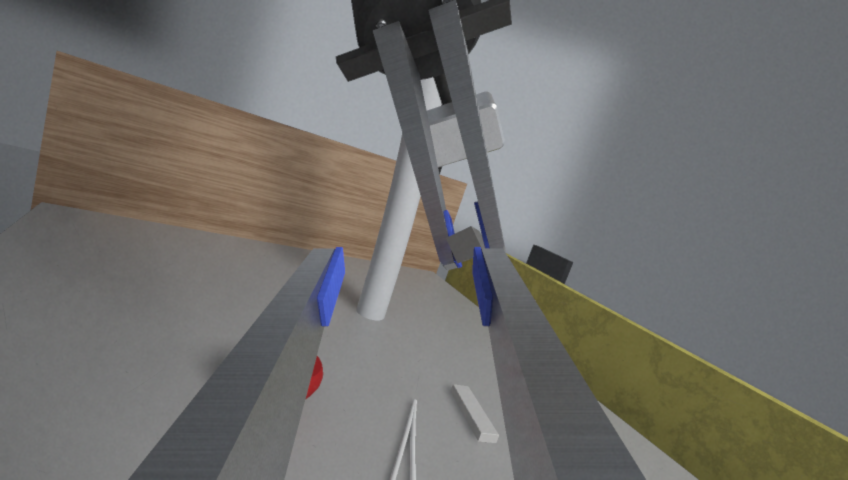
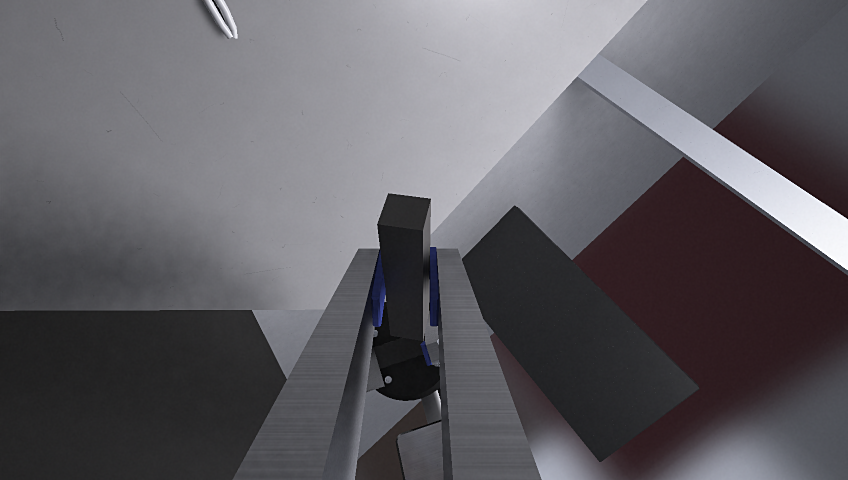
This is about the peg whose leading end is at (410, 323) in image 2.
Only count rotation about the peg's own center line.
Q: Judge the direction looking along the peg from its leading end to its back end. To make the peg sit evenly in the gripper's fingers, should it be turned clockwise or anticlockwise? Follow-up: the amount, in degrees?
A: Clockwise, 10 degrees
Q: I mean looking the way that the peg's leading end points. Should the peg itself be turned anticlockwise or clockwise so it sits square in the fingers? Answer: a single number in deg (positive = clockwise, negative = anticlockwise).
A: -10
